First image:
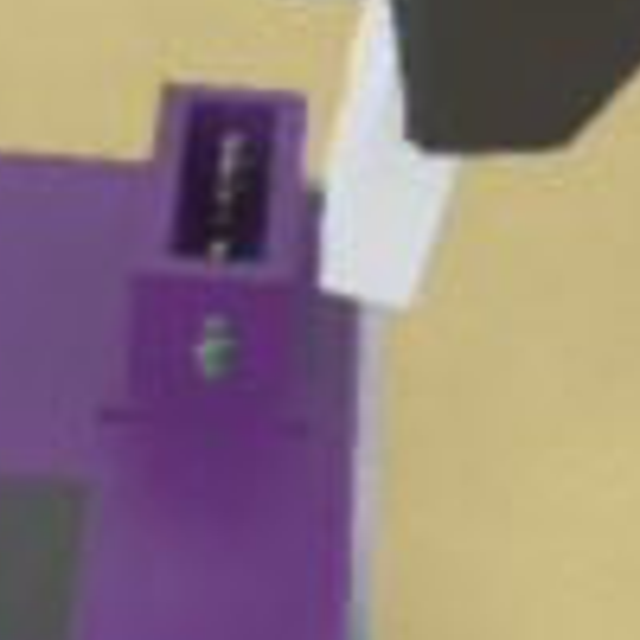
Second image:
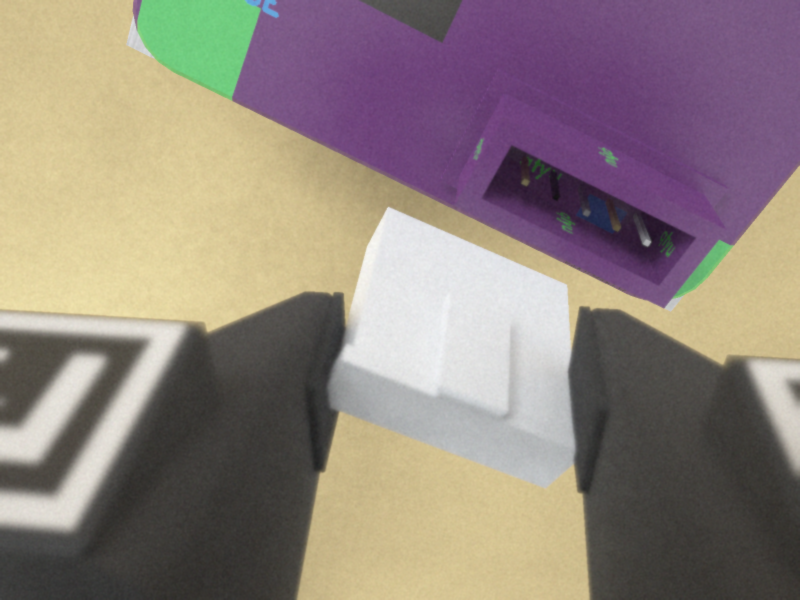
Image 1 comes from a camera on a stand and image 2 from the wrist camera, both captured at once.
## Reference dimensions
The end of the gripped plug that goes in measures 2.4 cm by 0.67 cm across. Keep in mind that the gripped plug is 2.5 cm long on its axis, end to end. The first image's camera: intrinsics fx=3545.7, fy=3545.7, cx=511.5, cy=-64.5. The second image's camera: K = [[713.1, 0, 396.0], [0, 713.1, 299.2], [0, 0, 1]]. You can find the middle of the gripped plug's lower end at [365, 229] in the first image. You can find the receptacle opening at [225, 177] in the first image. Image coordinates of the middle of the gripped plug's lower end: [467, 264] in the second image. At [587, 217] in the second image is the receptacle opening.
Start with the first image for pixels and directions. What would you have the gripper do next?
Tilt the gripped plug's back end 12° to the left and 5° nearer to the camera, pivoting on its leading end. Shift the gripped plug 11.2 mm to the left and 10.2 mm further from the camera. Then slide it straight in.
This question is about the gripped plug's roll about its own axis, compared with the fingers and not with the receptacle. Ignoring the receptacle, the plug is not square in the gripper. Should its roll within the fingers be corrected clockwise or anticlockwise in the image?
Anticlockwise
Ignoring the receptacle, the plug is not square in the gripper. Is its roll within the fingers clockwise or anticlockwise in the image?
Clockwise
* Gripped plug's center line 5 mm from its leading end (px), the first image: [384, 172]
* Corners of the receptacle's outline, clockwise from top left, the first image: [188, 97], [278, 104], [264, 263], [167, 256]
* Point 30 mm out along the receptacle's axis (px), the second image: [620, 361]
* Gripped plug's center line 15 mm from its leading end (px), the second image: [458, 353]
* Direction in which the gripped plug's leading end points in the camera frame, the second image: [0.14, -0.67, 0.73]
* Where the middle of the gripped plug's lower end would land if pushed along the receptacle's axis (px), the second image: [468, 255]
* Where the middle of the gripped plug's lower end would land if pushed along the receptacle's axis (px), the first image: [363, 256]
